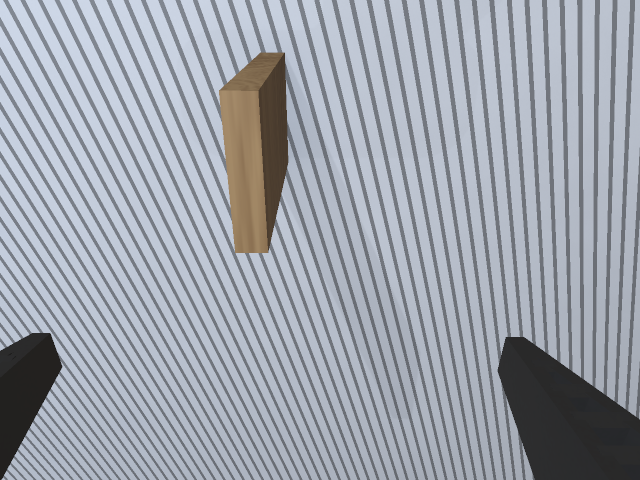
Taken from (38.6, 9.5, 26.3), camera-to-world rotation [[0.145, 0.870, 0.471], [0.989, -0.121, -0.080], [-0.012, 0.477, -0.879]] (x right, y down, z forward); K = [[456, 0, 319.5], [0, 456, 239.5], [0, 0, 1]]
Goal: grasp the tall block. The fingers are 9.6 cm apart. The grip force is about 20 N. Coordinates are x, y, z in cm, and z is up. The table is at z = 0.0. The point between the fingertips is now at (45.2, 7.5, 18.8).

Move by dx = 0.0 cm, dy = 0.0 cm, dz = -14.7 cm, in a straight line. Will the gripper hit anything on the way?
Yes.

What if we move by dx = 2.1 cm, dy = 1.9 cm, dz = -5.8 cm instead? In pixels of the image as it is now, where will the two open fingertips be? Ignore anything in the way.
(220, 273) and (498, 275)

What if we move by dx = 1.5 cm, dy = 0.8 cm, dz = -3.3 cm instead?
(161, 308) and (487, 311)
